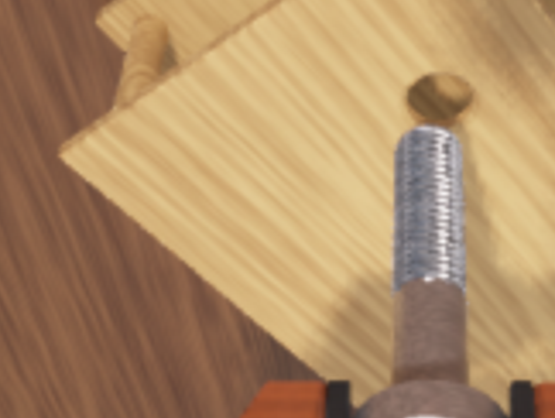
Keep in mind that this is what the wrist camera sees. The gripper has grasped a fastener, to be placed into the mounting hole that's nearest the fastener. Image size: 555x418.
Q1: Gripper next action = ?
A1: Shift the fastener 1 mm to the right and 1 mm further from the camera. Then guide it straight in.

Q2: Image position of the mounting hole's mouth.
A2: (439, 105)

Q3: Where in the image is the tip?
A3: (428, 150)

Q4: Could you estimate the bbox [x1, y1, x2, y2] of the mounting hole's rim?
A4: [405, 76, 473, 132]

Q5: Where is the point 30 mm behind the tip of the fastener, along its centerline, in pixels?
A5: (429, 340)

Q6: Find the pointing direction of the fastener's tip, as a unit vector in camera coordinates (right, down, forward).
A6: [0.00, -0.78, 0.63]

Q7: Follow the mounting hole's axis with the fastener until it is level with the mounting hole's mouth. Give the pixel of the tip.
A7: (428, 100)

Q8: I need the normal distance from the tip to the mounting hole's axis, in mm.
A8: 2 mm
